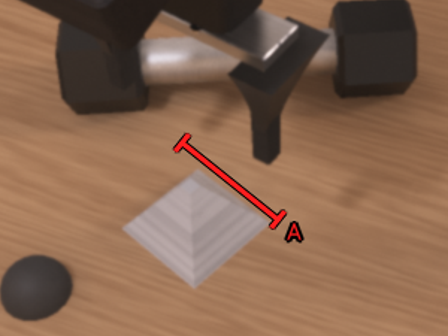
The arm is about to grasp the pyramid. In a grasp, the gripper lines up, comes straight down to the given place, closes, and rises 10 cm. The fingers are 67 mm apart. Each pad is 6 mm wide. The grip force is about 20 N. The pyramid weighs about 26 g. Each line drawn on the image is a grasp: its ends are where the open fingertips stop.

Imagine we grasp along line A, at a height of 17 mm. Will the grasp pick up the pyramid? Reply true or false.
false
